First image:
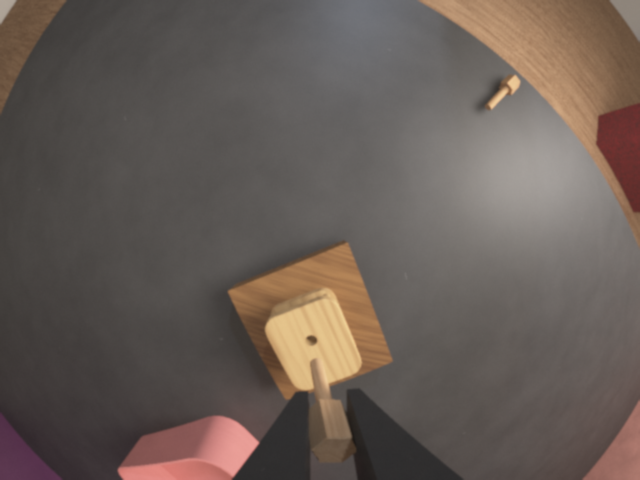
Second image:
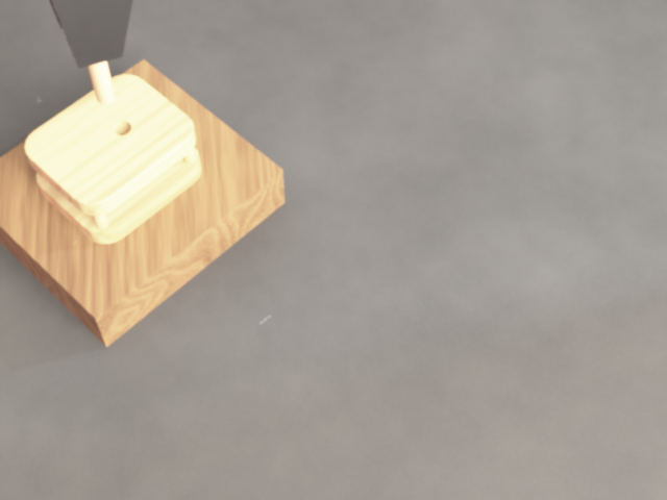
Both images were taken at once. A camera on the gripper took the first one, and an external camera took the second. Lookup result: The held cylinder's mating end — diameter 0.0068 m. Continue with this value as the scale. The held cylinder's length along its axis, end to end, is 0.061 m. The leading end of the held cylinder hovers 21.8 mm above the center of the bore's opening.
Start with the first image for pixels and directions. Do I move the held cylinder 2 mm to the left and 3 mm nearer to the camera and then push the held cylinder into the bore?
Not yet. Swing the held cylinder's rear end 4.6 deg to the left, pivoting on its tip. Then make that move, and guide it straight in.

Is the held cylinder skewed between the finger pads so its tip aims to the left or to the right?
Left
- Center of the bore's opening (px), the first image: [311, 340]
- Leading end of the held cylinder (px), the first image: [316, 363]
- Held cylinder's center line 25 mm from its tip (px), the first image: [322, 391]
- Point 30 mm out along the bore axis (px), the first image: [311, 366]
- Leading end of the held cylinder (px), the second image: [105, 97]
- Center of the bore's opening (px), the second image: [122, 128]
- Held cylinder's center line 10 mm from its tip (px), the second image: [101, 79]
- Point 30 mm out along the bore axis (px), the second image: [107, 74]
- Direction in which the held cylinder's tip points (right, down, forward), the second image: [-0.03, 0.48, 0.87]
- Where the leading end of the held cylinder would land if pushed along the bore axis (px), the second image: [116, 135]
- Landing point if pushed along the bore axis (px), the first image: [315, 345]

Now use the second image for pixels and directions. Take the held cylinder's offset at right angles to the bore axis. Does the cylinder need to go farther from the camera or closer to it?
Farther from the camera, by 3 mm.

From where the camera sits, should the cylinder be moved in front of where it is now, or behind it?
behind
